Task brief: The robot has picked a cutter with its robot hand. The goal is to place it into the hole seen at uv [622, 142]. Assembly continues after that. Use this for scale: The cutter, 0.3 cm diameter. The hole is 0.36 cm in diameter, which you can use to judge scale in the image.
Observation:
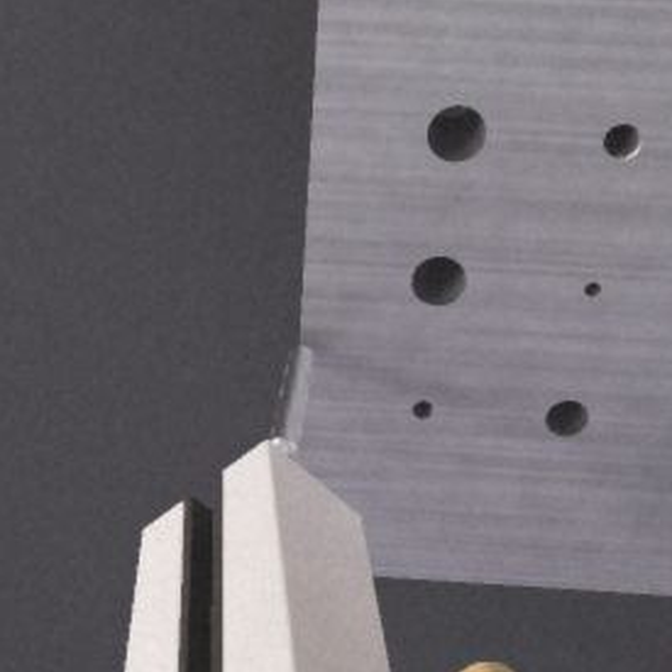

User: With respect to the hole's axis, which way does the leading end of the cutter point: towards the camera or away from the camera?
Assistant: away
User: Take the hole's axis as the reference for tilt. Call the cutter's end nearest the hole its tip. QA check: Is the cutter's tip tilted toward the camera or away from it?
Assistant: The tip is tilted 6° away from the camera.
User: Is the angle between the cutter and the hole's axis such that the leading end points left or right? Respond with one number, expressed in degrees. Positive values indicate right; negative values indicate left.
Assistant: 2
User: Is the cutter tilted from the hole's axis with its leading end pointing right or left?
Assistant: right
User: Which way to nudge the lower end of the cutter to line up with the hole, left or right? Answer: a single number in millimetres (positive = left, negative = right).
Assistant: -36.4
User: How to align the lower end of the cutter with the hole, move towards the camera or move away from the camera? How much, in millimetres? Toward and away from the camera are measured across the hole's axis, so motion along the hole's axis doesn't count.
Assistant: towards, 19.4 mm
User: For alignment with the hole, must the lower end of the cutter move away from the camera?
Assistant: no
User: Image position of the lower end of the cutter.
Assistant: x=302, y=356
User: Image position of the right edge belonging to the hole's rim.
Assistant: x=639, y=139
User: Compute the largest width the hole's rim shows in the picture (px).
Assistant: 37 px
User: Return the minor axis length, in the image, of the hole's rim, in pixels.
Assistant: 32 px
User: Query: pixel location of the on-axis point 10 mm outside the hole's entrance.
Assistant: x=636, y=181
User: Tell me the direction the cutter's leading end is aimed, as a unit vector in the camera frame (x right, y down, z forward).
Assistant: [0.13, -0.52, 0.84]
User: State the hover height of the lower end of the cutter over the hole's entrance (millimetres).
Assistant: 1.6 mm
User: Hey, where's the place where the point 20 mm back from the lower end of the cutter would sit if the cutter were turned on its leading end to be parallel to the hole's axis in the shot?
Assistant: x=294, y=455
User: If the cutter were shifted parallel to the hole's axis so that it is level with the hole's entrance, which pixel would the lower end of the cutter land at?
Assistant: x=302, y=349
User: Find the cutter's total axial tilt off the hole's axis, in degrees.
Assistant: 6 degrees
